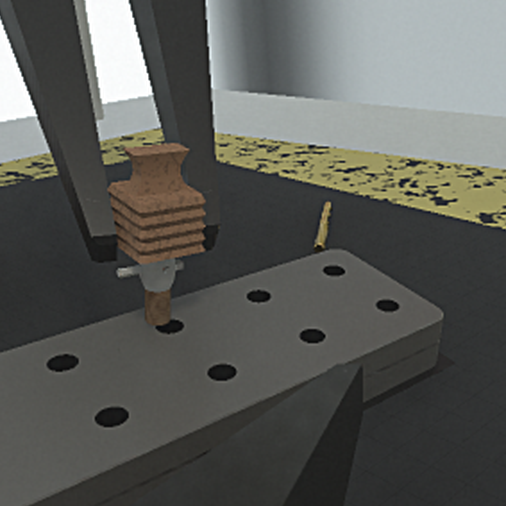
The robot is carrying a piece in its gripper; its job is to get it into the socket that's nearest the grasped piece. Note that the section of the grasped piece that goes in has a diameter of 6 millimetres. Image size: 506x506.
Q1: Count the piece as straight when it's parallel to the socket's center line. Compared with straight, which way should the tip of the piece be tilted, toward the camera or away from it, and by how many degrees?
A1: Away from the camera, 3°
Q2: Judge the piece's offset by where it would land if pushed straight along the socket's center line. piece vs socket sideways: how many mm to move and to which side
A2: 2.8 mm, right
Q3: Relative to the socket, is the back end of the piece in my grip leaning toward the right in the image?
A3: Yes
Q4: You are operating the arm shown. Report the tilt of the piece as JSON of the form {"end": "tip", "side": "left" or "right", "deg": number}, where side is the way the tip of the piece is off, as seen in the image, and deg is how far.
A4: {"end": "tip", "side": "left", "deg": 3}
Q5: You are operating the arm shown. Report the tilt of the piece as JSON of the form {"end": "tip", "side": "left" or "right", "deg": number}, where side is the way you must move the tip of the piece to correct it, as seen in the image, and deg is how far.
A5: {"end": "tip", "side": "right", "deg": 3}
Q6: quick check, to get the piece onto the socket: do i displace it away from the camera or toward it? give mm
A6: toward the camera, 2.2 mm
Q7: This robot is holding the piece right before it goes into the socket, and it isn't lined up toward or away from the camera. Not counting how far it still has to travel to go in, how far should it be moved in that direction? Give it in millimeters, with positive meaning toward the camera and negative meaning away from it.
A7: +2.2 mm
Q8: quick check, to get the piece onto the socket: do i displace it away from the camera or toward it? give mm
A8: toward the camera, 2.2 mm
